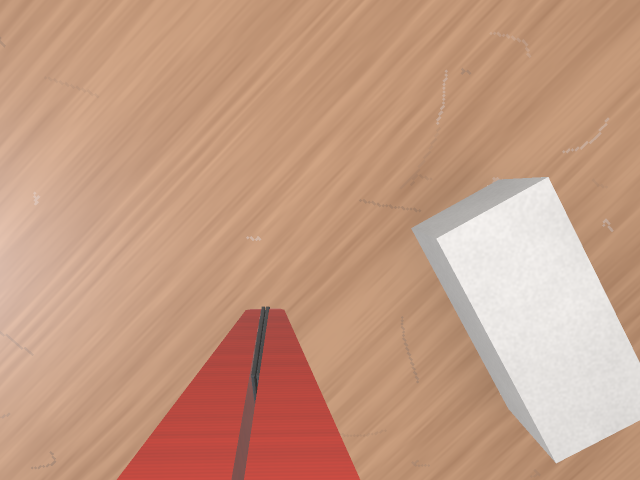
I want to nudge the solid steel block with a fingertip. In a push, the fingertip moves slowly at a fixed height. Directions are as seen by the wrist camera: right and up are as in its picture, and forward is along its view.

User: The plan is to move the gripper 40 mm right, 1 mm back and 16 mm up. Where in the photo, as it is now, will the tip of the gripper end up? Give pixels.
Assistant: (472, 241)

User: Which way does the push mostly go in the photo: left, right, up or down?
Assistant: right

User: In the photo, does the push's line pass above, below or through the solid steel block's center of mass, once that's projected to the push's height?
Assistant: Above it

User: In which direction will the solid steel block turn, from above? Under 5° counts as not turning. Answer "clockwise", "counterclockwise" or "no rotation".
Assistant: clockwise
